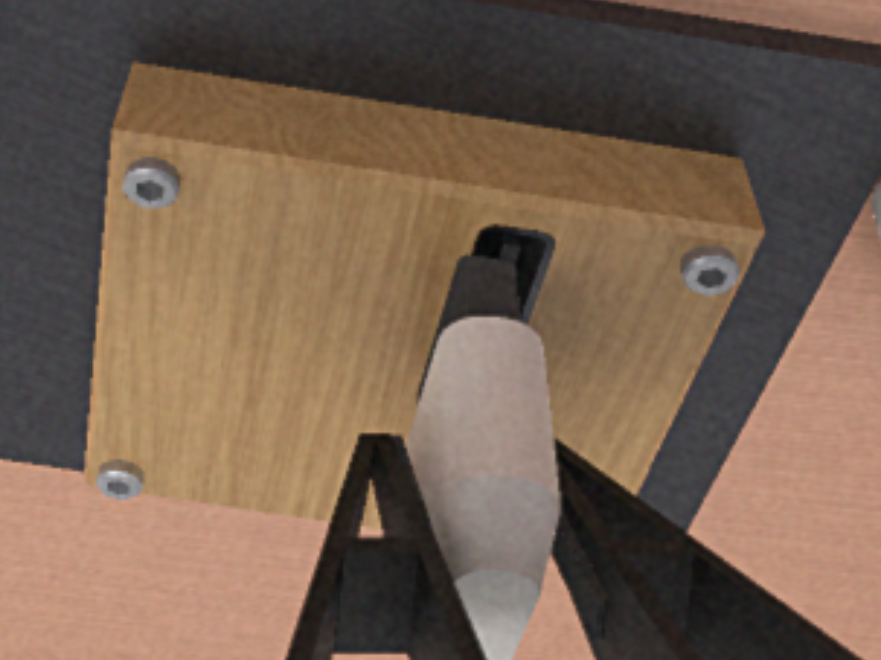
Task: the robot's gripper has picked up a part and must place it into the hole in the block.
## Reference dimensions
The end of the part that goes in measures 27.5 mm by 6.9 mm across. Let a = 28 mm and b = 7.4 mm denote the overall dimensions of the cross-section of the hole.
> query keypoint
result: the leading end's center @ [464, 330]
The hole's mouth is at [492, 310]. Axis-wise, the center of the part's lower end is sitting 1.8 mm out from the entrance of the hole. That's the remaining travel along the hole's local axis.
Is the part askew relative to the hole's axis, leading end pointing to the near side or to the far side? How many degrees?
0.0°
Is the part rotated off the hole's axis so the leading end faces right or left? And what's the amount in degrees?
0.0°
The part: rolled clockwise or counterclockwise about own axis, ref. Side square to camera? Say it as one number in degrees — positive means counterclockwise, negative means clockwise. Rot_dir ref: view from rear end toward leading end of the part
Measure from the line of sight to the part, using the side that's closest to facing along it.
-13.4
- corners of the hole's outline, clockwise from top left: [487, 229], [549, 238], [497, 384], [441, 375]
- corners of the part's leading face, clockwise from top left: [459, 252], [517, 261], [468, 402], [416, 394]
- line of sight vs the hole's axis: 52.7°
